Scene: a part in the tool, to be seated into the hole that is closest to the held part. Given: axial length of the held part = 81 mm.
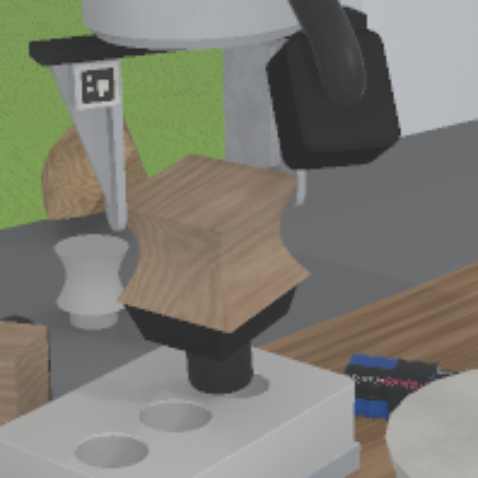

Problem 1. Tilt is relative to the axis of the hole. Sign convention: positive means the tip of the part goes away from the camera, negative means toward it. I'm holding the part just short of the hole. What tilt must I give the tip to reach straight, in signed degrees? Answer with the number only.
-5
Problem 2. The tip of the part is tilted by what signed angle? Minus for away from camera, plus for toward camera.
-5°
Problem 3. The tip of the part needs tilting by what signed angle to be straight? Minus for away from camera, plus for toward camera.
+5°
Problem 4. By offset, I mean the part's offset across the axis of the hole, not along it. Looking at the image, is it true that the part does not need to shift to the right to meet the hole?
No
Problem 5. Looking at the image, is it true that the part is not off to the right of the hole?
Yes
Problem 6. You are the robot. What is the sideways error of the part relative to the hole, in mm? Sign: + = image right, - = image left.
-5.2 mm
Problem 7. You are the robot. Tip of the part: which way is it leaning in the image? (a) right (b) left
a
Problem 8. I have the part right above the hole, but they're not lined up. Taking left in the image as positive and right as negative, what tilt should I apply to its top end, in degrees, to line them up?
-4°
